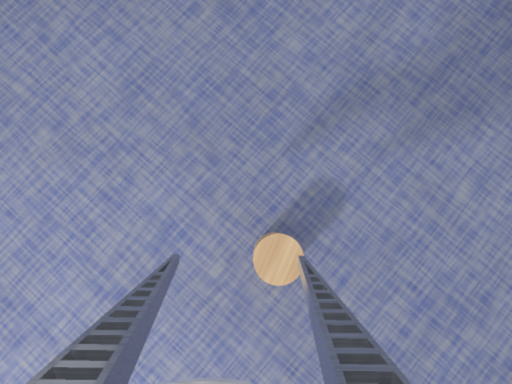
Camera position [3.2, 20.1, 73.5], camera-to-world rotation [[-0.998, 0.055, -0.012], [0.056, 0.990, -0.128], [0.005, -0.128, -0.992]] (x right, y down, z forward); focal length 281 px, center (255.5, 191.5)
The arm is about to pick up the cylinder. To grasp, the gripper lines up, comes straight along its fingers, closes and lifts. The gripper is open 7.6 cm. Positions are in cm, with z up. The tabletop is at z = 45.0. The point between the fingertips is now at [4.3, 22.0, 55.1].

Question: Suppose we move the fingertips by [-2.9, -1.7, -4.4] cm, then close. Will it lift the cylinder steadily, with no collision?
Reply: No.

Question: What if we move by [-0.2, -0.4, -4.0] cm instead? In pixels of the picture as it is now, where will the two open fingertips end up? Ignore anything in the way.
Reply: [195, 247] and [292, 248]

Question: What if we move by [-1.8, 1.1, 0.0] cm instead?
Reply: [208, 273] and [327, 275]
